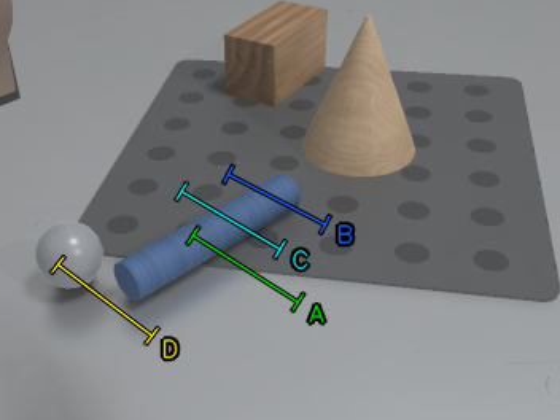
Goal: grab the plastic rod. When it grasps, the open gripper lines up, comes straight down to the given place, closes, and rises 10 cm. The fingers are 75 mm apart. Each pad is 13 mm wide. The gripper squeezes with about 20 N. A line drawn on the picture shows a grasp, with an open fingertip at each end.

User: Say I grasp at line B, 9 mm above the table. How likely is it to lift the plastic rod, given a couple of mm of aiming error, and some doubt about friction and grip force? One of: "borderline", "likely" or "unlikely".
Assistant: likely
